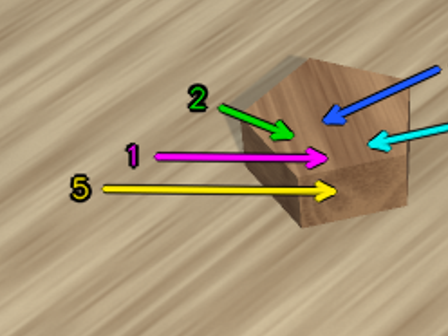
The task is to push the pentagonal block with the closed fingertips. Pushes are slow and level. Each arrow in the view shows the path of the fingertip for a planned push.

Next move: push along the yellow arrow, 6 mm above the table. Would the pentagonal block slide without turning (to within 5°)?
No.
